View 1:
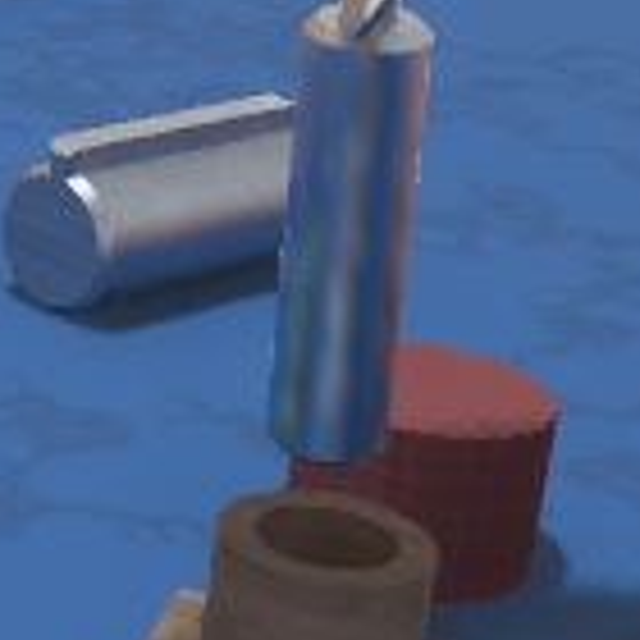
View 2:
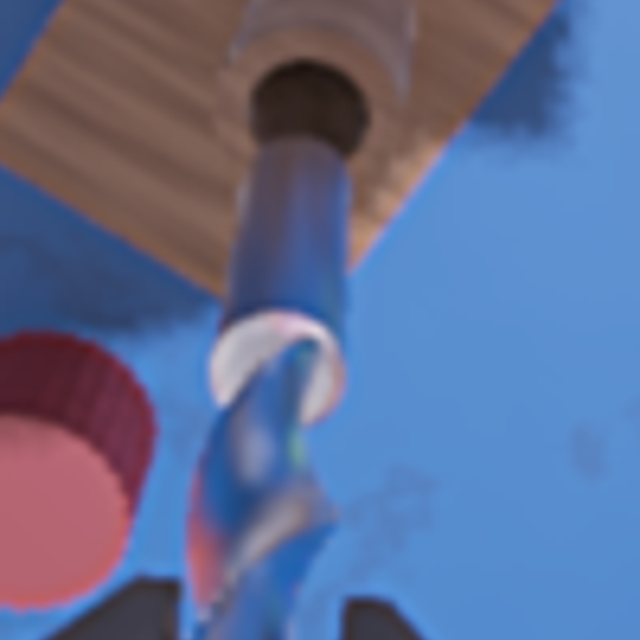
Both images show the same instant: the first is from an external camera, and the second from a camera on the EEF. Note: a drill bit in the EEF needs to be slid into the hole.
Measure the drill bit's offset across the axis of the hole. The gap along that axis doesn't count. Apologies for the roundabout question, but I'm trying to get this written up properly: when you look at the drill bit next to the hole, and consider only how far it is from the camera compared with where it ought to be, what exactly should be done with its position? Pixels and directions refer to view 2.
Move it closer to the camera

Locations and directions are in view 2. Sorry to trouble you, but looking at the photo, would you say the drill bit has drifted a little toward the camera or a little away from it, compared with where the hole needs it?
away

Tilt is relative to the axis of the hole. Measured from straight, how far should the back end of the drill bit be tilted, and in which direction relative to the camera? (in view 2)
4°, away from the camera

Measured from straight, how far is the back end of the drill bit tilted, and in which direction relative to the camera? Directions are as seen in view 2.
4°, toward the camera

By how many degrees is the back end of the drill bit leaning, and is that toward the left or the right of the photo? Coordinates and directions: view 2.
3°, toward the right.

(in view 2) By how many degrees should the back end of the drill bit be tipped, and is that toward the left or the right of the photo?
3°, toward the left.

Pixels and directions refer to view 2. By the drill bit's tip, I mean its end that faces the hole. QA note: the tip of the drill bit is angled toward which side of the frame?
Left
